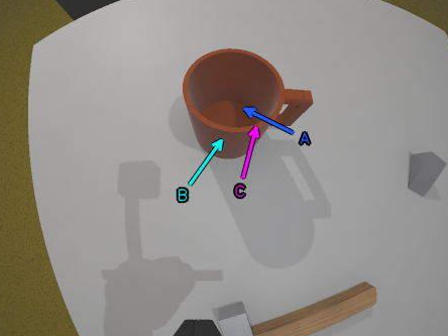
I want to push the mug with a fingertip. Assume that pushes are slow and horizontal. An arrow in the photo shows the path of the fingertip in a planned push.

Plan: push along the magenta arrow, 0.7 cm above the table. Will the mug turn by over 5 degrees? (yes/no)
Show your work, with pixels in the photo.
The push goes from (243, 177) to (255, 128).
In the photo, it goes mostly up.
The center of mass is at (236, 113). Projected to the push's height, it's at (233, 125).
The push's line passes right of the center of mass.
Pushing up, right of the center of mass, turns it counterclockwise.
Answer: yes
